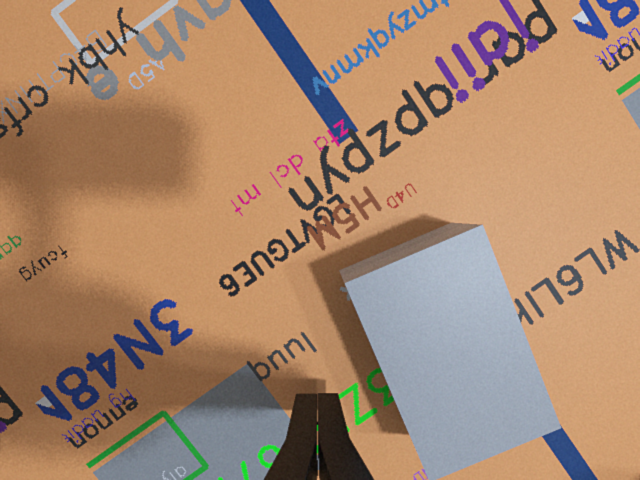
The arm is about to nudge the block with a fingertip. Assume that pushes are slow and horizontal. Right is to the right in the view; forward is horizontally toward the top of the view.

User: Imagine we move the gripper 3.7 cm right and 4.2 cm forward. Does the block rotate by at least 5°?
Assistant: Yes
